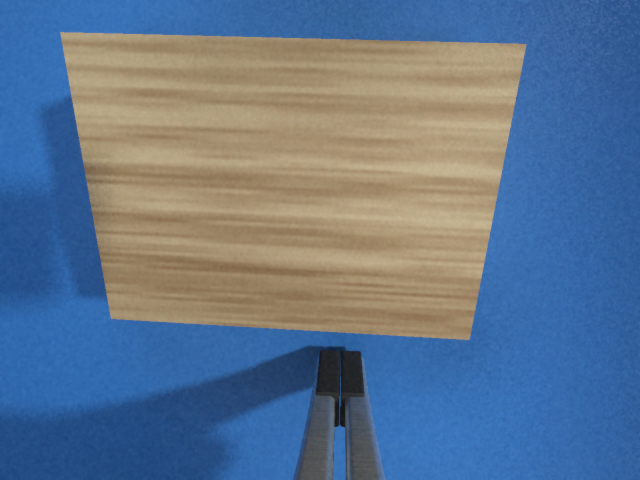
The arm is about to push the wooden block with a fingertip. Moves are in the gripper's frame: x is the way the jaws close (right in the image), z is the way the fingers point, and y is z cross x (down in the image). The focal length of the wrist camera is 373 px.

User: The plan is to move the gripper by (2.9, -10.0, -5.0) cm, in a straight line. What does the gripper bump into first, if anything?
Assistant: The wooden block

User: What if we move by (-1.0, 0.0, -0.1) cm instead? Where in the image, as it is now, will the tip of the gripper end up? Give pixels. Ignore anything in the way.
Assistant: (311, 367)

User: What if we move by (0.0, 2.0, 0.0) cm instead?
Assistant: (339, 407)
